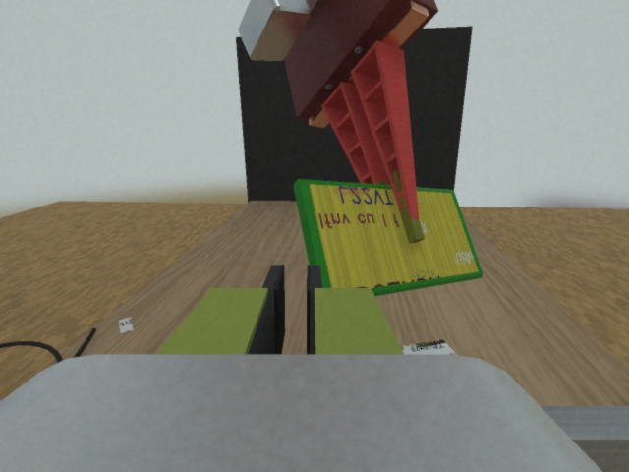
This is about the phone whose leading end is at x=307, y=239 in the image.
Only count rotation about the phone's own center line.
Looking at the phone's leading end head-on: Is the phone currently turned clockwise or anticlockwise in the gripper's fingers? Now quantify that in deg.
0°

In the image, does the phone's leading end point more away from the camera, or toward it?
Toward
